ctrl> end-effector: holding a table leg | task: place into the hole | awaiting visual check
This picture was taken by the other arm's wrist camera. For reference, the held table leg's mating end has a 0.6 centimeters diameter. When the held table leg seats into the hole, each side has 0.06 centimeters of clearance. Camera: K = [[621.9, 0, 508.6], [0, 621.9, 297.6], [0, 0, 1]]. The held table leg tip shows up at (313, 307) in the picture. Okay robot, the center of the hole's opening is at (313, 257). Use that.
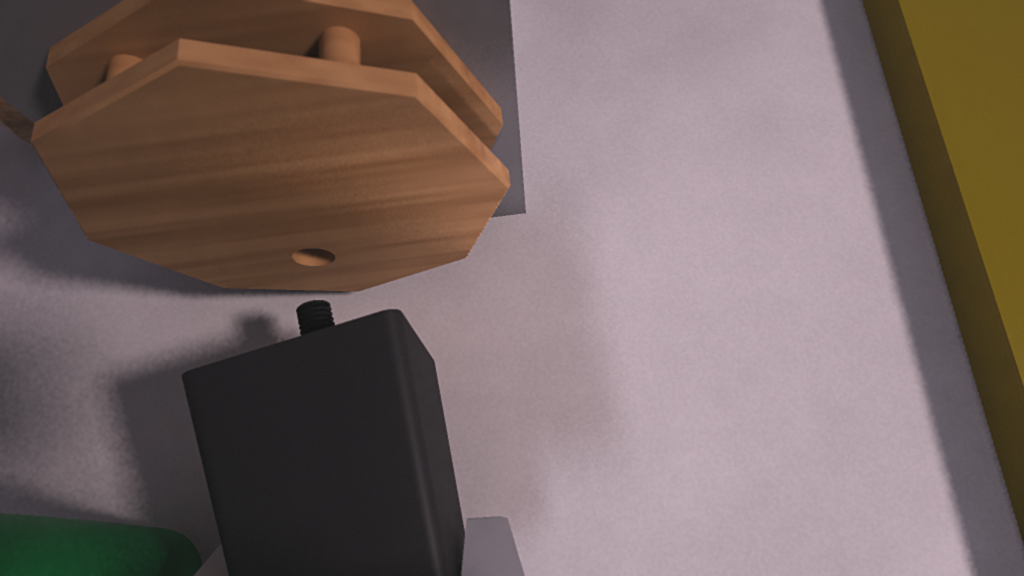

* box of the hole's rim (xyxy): [292, 248, 335, 266]
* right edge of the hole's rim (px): (335, 258)
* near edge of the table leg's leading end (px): (313, 299)
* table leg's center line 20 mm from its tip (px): (335, 417)
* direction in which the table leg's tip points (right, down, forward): [-0.29, -0.89, 0.36]
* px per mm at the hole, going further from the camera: 2.5
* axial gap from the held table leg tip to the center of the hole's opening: 8.6 mm
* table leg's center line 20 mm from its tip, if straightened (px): (312, 422)
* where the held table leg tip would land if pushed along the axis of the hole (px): (313, 262)
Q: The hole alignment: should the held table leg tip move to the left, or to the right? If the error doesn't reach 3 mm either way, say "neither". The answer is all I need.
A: neither
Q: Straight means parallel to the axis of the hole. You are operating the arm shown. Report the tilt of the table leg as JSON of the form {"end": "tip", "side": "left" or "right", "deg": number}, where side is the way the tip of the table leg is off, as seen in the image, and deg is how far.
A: {"end": "tip", "side": "left", "deg": 10.3}
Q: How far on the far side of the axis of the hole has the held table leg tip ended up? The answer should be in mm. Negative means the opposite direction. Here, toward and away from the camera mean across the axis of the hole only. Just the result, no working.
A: +1.9
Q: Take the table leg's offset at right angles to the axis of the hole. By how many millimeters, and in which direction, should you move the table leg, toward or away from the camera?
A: 1.9 mm toward the camera
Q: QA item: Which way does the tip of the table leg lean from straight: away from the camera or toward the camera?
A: The tip leans 4.0° away from the camera.
